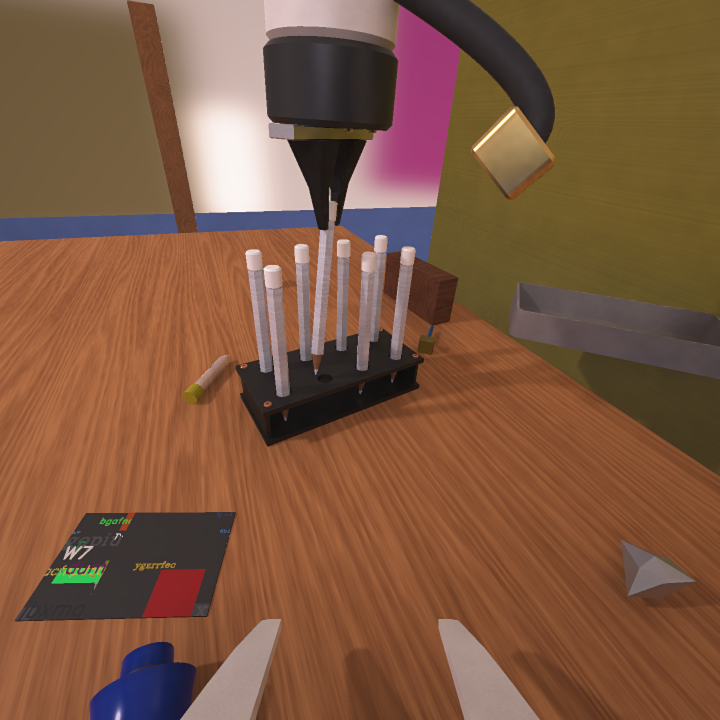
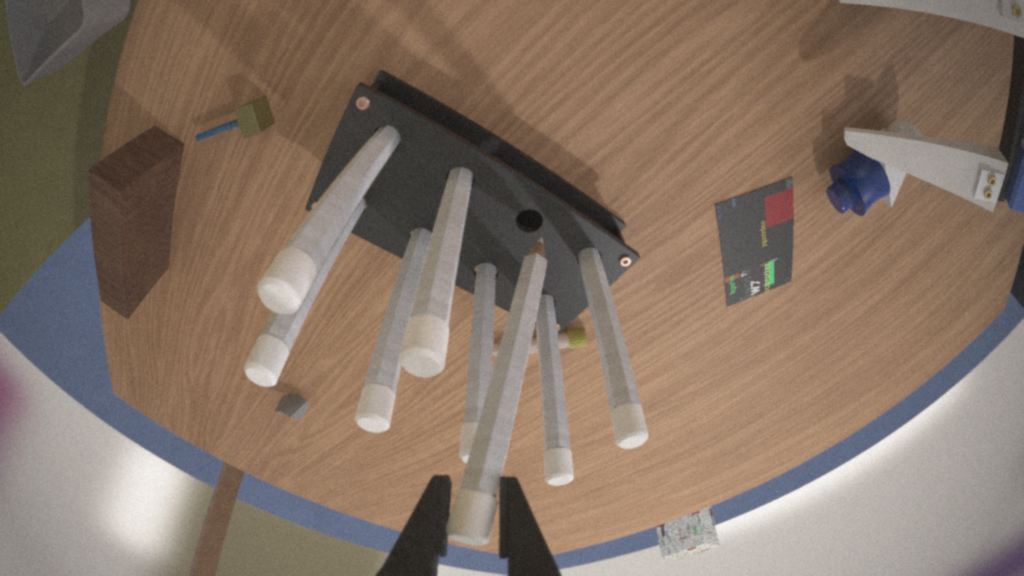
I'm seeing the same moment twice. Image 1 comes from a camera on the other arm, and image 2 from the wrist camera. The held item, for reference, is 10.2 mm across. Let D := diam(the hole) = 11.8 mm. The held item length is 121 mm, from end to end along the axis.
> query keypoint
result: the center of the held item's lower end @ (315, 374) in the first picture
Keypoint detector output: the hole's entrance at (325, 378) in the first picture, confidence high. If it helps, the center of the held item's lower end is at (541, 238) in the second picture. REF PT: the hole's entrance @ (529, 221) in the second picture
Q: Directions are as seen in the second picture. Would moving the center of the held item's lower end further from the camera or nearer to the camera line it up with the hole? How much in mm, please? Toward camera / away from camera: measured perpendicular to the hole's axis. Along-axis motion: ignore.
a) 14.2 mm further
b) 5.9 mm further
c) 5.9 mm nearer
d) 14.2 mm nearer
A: c
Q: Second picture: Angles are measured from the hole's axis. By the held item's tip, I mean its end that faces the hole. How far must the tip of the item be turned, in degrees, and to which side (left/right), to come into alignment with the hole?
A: 11.2 degrees, left
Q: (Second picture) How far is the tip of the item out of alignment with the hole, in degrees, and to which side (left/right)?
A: 11.2 degrees, right
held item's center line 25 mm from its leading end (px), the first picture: (318, 343)
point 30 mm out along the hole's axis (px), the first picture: (324, 345)
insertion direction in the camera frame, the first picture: [-0.05, 0.84, 0.55]
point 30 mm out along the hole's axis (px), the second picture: (533, 263)
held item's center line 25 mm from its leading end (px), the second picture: (532, 274)
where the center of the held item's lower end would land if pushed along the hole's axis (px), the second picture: (540, 231)
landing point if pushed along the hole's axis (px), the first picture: (315, 379)
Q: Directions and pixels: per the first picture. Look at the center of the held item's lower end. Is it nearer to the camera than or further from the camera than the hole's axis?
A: nearer
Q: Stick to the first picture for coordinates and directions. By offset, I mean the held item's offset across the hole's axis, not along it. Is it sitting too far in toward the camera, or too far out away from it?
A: Too far in toward the camera
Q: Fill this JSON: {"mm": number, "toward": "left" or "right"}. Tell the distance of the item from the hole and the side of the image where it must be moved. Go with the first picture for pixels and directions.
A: {"mm": 7.0, "toward": "right"}
